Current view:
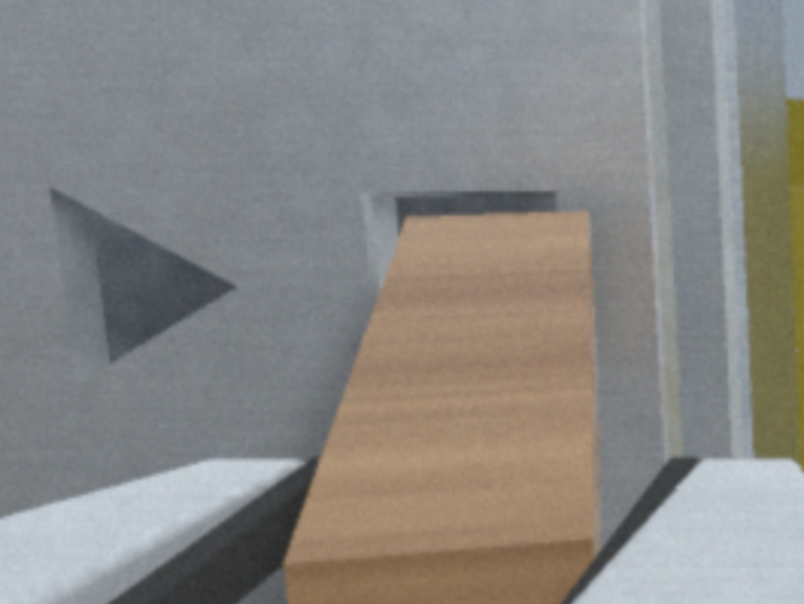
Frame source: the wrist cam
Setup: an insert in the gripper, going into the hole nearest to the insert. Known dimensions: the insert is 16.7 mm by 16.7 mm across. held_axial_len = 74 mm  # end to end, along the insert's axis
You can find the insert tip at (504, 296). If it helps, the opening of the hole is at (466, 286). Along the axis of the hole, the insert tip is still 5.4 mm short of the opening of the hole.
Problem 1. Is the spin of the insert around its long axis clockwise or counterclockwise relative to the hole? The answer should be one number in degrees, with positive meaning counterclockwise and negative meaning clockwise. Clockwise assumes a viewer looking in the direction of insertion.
-1
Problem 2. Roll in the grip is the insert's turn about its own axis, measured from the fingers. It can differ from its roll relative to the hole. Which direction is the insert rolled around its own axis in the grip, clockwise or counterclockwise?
Clockwise
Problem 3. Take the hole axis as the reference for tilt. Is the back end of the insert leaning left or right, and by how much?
Right, 15°
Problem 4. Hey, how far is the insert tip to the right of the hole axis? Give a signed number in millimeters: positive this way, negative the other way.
5.6
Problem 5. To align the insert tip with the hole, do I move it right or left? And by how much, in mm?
5.6 mm left
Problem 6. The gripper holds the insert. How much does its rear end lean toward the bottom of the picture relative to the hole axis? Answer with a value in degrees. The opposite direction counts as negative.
6
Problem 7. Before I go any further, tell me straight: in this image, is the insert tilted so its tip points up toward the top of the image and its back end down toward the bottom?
Yes
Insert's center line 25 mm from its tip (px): (492, 387)
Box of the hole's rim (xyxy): [369, 198, 561, 373]
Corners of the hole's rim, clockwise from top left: (369, 198), (549, 198), (561, 373), (384, 373)
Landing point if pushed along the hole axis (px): (521, 285)
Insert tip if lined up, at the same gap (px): (447, 298)
